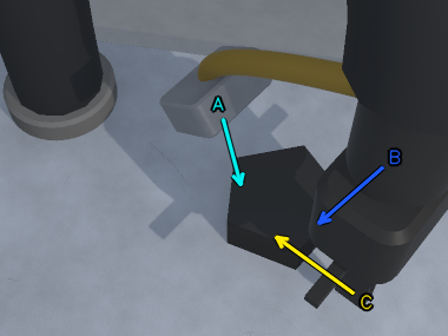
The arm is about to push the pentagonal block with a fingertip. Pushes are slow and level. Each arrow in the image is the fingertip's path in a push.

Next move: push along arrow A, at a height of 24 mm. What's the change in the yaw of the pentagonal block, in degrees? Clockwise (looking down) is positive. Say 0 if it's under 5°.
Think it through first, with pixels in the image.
The push goes from (223, 120) to (240, 184).
In the image, it goes mostly down.
The center of mass is at (280, 204). Projected to the push's height, it's at (281, 198).
The push's line passes left of the center of mass.
Pushing down, left of the center of mass, turns it counterclockwise.
Answer: -23
